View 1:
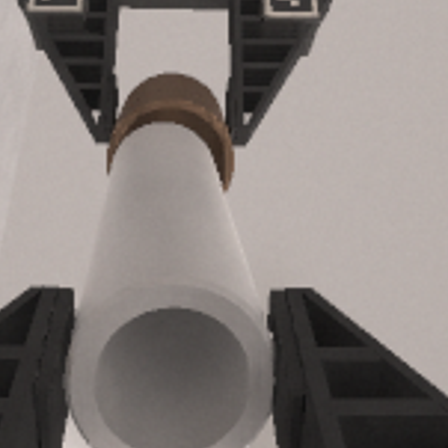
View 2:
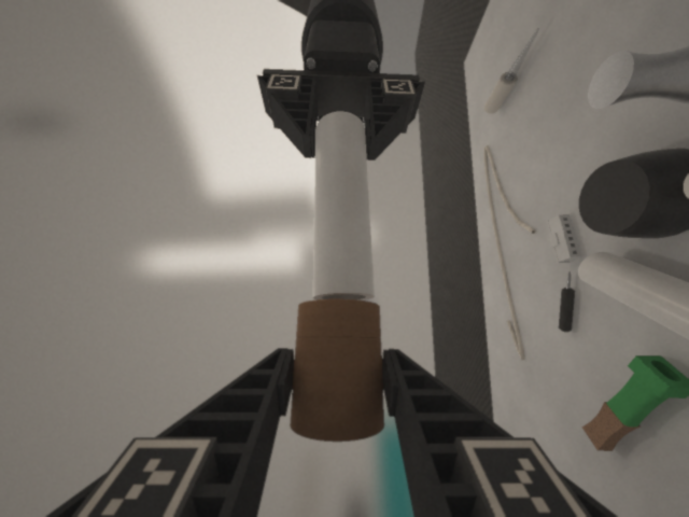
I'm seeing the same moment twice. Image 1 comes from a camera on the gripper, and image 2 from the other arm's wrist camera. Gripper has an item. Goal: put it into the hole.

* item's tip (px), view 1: [162, 173]
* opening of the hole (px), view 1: [170, 162]
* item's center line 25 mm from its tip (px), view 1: [164, 209]
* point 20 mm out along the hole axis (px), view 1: [169, 191]
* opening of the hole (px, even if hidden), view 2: [339, 305]
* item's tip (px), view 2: [343, 297]
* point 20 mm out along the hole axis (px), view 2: [339, 256]
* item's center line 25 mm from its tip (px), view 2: [342, 239]
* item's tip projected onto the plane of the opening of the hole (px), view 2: [343, 306]
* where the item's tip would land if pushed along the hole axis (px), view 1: [163, 169]
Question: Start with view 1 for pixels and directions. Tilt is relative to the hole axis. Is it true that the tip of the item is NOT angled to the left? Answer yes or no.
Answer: no
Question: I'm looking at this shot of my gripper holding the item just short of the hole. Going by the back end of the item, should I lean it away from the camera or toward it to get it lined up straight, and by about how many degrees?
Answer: Away from the camera, 2°
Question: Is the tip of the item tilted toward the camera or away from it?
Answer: away
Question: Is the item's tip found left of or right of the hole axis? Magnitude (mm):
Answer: 1.7 mm left
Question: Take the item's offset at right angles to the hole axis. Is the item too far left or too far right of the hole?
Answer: left
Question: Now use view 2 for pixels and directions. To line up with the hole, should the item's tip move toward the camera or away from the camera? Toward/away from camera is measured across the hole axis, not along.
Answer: toward
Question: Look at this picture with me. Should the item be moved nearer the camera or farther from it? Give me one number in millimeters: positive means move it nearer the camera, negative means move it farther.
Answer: +1.6 mm
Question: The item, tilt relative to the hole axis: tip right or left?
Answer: right
